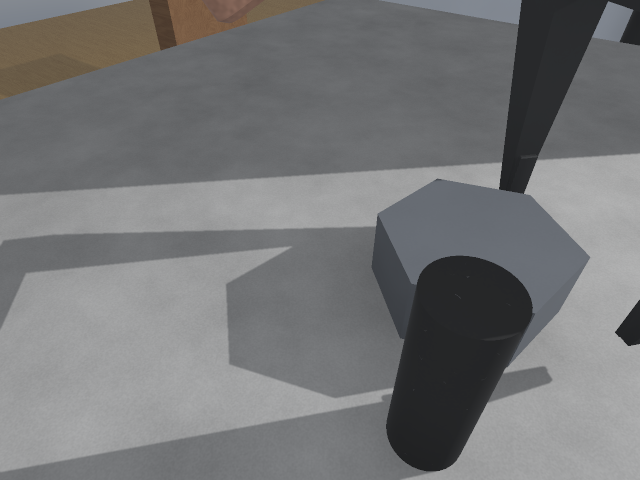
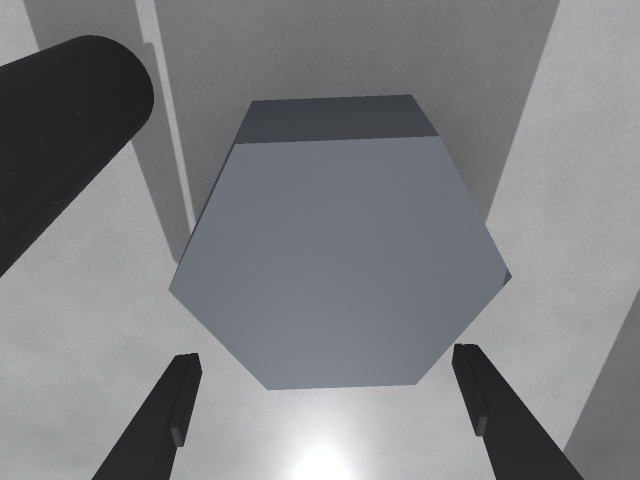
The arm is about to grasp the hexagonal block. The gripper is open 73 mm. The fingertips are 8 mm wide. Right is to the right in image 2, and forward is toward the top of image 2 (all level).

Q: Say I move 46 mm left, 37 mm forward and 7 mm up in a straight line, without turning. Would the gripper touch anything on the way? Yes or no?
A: Yes
